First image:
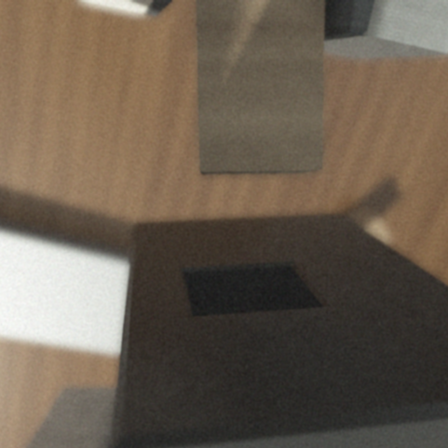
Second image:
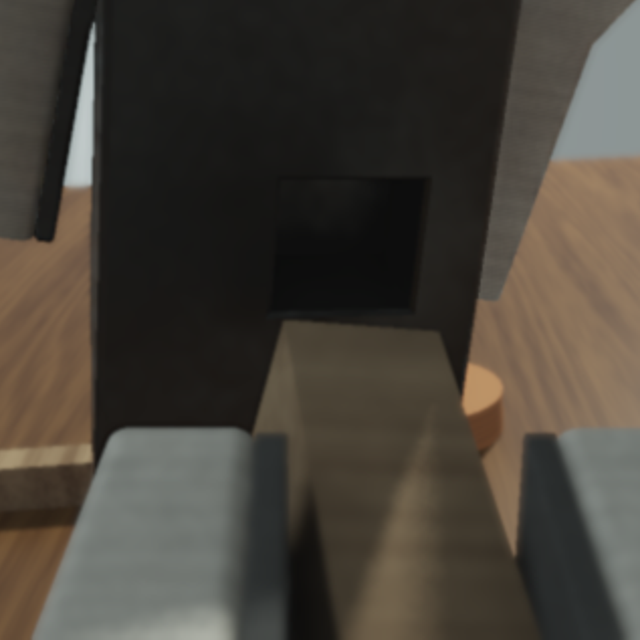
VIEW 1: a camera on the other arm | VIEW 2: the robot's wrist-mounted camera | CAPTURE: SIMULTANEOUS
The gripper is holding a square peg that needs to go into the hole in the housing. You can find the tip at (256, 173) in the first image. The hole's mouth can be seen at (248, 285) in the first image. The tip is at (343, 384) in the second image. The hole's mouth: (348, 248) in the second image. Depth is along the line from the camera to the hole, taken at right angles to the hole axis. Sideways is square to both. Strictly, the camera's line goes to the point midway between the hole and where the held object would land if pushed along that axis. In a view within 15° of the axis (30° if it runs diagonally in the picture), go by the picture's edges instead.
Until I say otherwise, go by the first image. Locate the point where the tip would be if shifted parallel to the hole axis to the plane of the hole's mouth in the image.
(255, 263)
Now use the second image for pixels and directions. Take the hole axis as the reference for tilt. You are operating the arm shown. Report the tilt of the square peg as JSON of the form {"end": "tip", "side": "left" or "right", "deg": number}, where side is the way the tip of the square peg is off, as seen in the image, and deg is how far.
{"end": "tip", "side": "right", "deg": 6}
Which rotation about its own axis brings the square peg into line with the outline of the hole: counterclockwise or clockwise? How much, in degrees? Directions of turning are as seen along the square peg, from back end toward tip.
counterclockwise, 6 degrees
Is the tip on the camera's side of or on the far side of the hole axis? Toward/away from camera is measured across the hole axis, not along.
far side
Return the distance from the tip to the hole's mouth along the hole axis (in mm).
9 mm
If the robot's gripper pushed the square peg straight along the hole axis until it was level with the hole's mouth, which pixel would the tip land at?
(318, 315)
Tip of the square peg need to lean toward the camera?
No
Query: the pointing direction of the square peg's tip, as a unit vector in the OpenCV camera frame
[-0.13, -0.52, 0.84]
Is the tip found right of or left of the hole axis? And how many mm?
left, 4 mm
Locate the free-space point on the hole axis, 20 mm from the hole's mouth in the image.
(428, 423)
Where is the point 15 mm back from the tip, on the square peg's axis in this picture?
(390, 593)
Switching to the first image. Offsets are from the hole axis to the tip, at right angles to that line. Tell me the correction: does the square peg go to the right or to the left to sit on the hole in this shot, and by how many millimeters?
To the left, 1 millimeter
